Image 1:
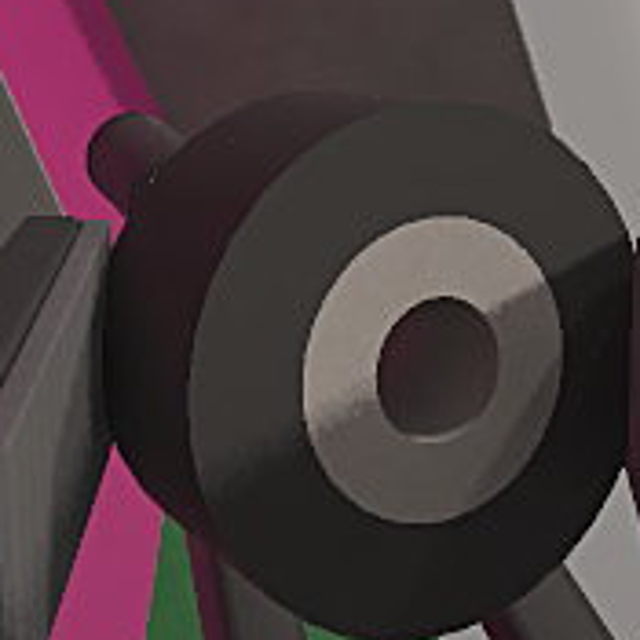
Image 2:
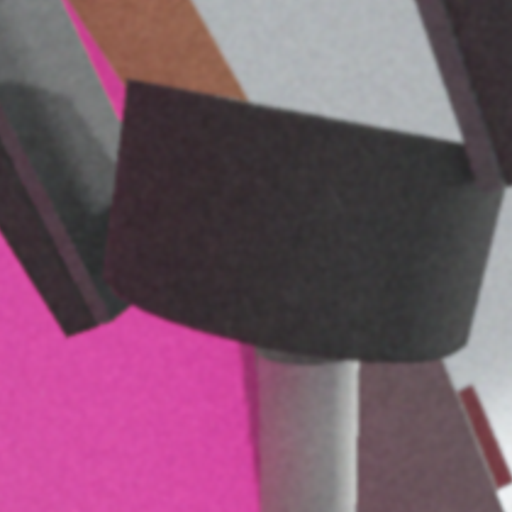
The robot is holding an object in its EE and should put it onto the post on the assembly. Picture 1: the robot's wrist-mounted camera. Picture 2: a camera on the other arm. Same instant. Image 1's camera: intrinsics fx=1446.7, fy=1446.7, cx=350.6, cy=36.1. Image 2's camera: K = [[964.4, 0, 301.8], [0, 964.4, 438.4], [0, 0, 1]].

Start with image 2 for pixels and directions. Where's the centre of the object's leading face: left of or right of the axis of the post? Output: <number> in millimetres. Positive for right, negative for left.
-2.0

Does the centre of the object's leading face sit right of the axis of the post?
no

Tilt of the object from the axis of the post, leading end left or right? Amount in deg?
left, 10°

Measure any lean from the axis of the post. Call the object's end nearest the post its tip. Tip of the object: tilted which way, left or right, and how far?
10° to the left

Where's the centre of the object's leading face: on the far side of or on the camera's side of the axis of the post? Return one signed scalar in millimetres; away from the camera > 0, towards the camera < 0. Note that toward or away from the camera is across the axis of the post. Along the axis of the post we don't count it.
4.1
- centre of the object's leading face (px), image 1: [312, 319]
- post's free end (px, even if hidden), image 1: [340, 342]
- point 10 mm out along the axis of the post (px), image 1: [384, 380]
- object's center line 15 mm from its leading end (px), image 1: [414, 359]
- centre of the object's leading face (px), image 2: [287, 310]
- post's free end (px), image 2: [308, 352]
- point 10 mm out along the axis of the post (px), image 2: [308, 245]
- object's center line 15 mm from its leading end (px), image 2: [315, 151]
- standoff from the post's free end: 3.2 mm
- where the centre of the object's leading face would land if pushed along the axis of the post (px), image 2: [287, 342]
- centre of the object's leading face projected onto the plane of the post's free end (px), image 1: [300, 308]

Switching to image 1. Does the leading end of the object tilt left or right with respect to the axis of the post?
left

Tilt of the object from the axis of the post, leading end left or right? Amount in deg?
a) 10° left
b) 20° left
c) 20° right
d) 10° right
a
